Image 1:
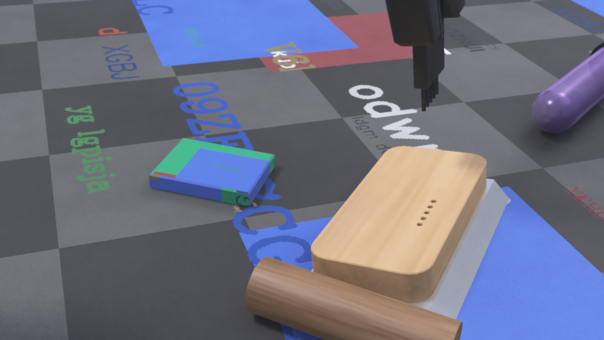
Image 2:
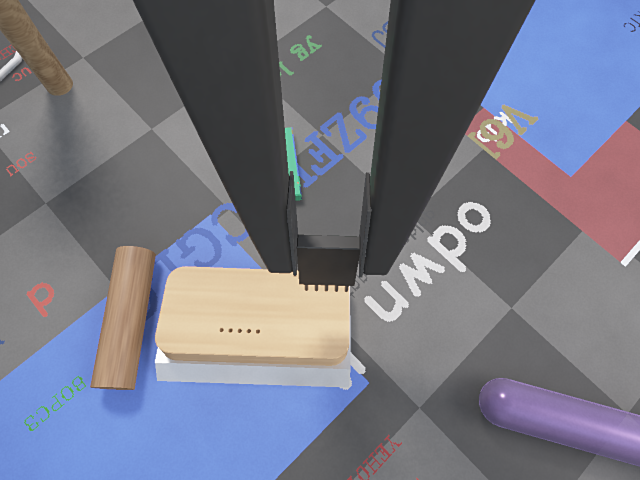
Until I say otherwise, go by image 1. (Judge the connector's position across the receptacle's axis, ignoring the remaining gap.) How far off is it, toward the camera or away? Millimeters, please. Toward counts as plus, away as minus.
-33 mm
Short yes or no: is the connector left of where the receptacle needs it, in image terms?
No
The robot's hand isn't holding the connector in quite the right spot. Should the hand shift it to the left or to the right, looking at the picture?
It should shift it to the left.
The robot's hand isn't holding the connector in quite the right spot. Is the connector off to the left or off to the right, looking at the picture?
It's off to the right.
